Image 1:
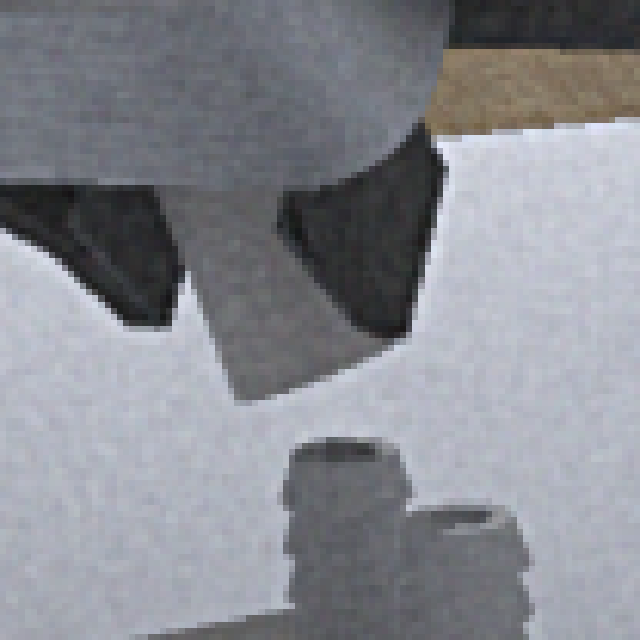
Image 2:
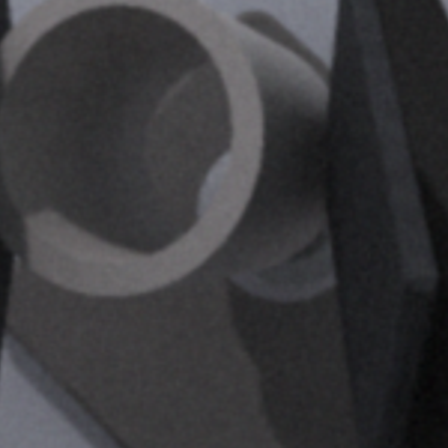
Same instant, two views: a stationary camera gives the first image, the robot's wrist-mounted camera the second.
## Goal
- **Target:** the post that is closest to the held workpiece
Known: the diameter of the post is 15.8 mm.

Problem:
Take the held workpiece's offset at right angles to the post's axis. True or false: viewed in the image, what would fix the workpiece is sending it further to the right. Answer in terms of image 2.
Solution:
True

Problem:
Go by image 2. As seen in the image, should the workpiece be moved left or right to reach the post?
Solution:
Right

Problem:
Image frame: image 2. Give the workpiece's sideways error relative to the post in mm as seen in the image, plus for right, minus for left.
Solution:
-5.6 mm

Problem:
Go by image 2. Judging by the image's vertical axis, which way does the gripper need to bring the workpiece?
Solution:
Down

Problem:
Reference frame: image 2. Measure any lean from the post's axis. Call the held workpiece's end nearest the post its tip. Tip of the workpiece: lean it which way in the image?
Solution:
Left

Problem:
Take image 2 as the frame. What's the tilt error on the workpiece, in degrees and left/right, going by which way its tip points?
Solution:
19° right

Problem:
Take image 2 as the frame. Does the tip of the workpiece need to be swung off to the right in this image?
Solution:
No.
